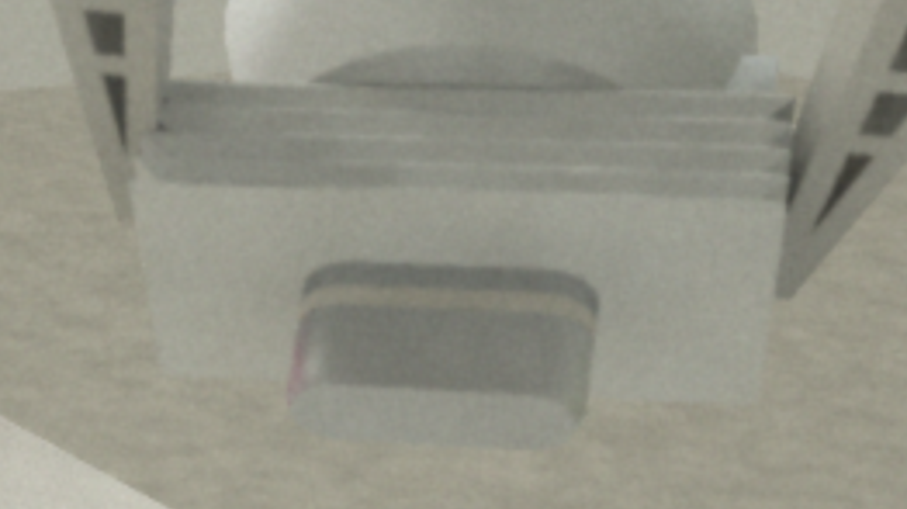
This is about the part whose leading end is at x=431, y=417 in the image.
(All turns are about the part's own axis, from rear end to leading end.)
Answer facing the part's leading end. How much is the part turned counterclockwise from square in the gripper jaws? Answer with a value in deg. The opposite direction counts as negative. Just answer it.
8
